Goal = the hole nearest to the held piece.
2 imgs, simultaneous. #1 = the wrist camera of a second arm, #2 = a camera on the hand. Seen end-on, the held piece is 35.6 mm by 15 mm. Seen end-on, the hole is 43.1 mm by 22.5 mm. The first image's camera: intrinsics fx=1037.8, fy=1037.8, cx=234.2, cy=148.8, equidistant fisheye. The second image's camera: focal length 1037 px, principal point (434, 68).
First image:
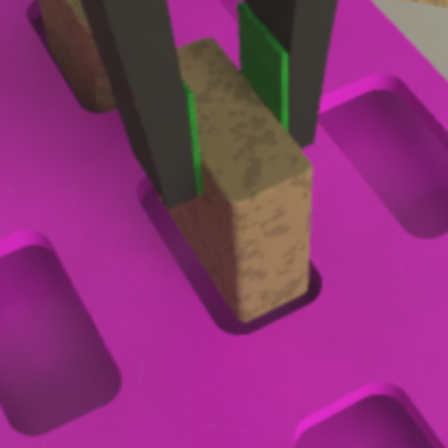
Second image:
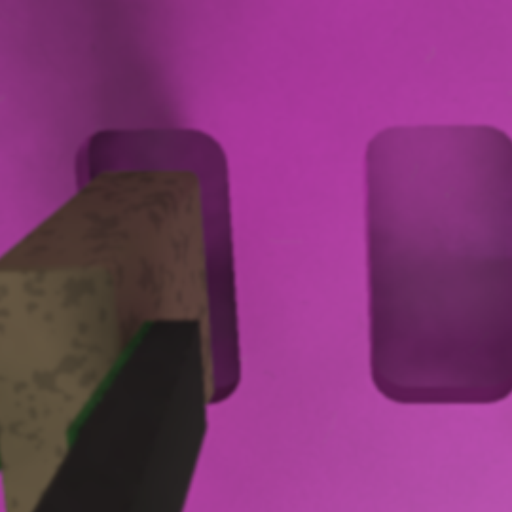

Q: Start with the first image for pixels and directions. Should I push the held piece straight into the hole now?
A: Yes. It's lined up and straight, so push it straight in.
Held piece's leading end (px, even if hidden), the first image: (229, 239)
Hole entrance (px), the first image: (226, 235)
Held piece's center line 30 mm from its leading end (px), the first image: (223, 140)
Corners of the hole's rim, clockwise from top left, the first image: (127, 183), (223, 140), (333, 292), (228, 345)
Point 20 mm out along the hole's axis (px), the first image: (221, 172)
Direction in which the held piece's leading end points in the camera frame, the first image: [0.03, 0.63, 0.77]
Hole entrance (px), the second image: (159, 270)
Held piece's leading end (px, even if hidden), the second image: (156, 286)
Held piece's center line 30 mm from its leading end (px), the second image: (81, 387)
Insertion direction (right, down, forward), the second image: [0.04, -0.19, 0.98]
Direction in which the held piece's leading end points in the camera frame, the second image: [0.04, -0.19, 0.98]
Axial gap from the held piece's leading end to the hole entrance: 1 mm
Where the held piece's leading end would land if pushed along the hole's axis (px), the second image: (159, 283)
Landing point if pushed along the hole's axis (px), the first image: (230, 243)
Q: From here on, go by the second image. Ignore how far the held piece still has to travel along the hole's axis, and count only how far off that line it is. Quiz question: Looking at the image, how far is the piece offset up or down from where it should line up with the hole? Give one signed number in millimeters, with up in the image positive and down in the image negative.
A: -2 mm
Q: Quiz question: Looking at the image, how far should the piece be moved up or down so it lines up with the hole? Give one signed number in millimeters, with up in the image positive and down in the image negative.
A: +2 mm
